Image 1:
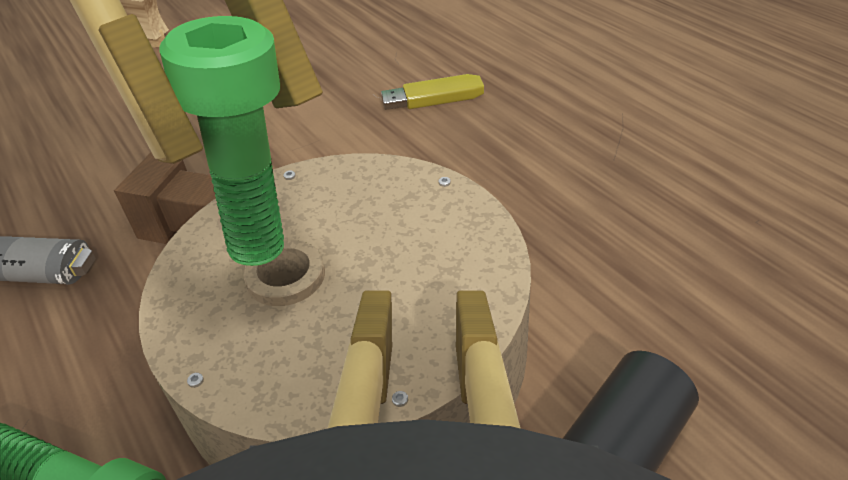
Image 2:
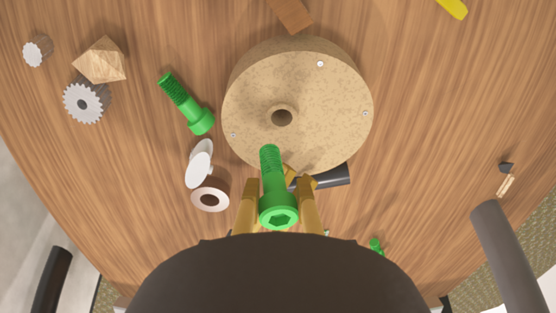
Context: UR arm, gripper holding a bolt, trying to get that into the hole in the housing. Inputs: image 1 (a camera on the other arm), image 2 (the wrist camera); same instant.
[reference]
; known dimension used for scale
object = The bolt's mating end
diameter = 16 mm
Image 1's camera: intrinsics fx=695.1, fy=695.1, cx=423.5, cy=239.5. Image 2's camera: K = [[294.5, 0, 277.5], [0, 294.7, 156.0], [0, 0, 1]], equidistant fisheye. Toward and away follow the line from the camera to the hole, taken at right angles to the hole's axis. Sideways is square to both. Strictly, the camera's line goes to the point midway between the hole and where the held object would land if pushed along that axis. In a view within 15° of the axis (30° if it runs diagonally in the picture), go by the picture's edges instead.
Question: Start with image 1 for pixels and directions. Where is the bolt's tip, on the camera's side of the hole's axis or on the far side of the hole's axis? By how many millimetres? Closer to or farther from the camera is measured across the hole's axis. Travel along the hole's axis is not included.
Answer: camera's side, 15.2 mm

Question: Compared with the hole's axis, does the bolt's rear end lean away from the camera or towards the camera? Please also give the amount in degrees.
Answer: away, 1 deg

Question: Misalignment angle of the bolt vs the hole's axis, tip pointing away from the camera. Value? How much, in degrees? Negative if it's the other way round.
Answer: -1

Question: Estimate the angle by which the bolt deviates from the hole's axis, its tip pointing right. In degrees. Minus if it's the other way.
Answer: -6
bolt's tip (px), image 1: (256, 248)
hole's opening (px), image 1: (283, 266)
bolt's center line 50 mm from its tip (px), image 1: (225, 86)
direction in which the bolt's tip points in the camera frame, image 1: [-0.01, 0.76, 0.65]
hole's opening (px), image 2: (281, 118)
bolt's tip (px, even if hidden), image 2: (269, 151)
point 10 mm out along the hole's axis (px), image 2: (282, 125)
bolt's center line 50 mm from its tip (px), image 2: (277, 204)
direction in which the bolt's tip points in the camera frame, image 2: [-0.12, -0.68, 0.73]
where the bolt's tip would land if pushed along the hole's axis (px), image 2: (269, 131)
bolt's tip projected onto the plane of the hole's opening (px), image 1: (275, 305)
